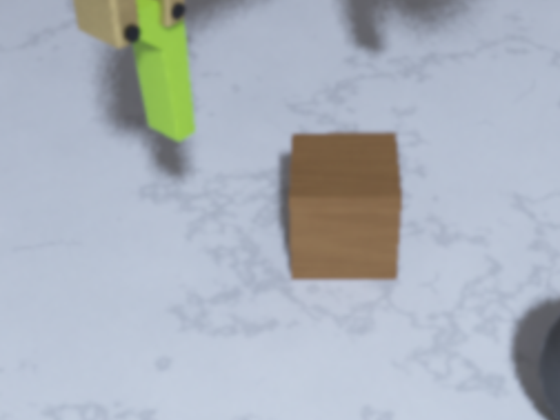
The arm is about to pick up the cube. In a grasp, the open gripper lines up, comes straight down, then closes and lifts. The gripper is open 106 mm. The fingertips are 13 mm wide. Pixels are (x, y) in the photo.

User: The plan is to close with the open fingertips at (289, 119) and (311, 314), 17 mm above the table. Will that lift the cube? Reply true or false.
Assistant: true
